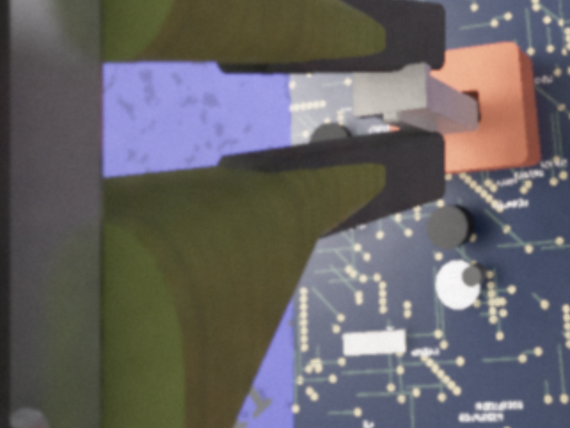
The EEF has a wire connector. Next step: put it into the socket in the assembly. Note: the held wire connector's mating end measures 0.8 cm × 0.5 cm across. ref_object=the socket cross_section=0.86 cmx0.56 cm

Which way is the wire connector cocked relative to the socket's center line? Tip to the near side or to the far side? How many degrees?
1° to the near side

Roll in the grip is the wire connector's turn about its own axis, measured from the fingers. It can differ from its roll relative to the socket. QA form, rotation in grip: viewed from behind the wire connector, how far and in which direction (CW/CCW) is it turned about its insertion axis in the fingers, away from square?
8° CCW

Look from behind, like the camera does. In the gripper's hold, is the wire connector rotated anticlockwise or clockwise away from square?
It's rotated anticlockwise by 8 degrees.

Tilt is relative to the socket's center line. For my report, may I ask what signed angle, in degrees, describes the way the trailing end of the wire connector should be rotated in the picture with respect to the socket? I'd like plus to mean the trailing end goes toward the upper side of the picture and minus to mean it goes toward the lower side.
-2°
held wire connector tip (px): (454, 118)
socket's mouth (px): (454, 109)
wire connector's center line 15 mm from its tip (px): (417, 102)
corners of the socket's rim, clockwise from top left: (428, 95), (478, 88), (481, 123), (430, 129)
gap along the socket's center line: 0.0003 m
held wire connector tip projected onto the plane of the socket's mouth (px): (454, 118)
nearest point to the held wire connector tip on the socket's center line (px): (454, 108)
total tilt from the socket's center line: 3°
